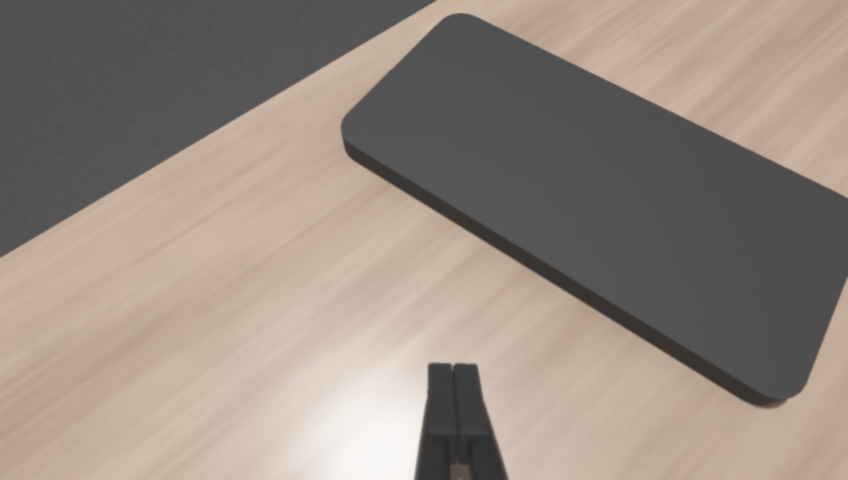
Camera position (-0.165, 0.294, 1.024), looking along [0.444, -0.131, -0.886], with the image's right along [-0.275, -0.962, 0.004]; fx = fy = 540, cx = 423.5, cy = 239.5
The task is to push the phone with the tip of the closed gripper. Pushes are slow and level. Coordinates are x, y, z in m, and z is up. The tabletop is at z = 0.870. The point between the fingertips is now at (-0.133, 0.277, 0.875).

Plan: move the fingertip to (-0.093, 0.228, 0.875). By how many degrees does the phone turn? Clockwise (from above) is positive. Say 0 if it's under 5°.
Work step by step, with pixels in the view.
The push goes from (452, 376) to (559, 213).
In the view, it goes mostly up.
The center of mass is at (586, 177).
The push's line passes through the center of mass.
Pushing up, through the center of mass, slides it with almost no turn.
Answer: 0
